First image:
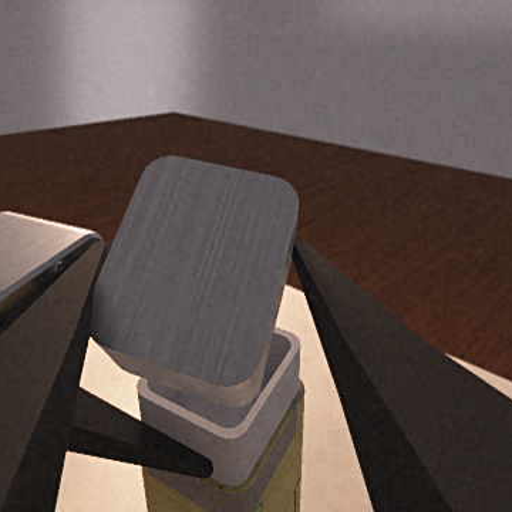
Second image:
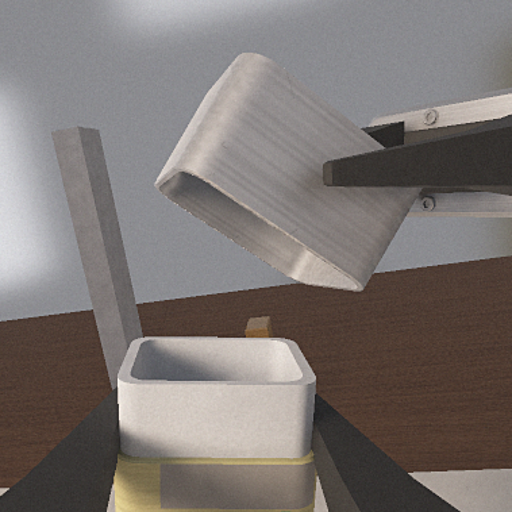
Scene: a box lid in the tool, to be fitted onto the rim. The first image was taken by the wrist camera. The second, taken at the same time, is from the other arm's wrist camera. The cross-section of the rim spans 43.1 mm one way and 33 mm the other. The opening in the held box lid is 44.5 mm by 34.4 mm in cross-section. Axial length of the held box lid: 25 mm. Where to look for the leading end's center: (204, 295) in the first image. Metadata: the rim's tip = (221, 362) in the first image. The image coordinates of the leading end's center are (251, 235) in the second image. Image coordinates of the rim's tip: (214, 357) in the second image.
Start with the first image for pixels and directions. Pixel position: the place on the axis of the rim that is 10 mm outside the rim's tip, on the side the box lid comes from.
(219, 334)

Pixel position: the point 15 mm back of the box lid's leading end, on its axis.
(198, 273)

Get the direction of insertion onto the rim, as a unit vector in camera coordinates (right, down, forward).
[0.08, 0.91, 0.41]

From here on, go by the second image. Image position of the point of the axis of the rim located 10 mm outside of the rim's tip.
(215, 317)

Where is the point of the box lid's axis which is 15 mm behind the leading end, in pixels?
(284, 178)

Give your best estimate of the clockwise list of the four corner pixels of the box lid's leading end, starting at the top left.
(149, 187), (179, 161), (375, 294), (298, 283)

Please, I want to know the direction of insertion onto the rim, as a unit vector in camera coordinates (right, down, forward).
[0.00, 0.96, 0.27]

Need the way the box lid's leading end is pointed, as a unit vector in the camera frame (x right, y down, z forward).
[-0.50, 0.86, 0.00]

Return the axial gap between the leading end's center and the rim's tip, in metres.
0.0289

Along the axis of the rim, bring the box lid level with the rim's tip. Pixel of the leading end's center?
(247, 357)

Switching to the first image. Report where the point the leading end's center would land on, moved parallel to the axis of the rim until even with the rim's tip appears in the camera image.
(209, 381)

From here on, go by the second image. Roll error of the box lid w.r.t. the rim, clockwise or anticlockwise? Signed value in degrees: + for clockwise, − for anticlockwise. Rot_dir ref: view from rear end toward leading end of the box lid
-11.6

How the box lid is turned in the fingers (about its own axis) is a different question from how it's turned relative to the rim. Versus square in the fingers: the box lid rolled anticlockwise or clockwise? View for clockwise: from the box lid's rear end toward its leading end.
Clockwise

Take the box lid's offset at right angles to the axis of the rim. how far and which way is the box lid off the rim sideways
7.7 mm right

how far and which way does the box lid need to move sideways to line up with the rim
7.7 mm left

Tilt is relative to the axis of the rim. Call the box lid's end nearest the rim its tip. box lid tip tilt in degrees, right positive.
-28.7

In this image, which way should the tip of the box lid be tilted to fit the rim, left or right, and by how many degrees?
Right, 28.7 degrees

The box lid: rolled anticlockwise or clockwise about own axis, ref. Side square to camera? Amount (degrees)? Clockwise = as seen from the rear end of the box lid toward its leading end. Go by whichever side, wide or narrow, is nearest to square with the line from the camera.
15.9° anticlockwise

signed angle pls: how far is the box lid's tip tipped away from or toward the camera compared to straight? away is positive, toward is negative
-18.1°

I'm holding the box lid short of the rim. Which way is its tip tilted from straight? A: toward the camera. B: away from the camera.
A

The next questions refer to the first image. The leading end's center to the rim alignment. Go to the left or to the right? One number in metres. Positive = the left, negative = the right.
-0.0035

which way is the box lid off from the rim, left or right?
left
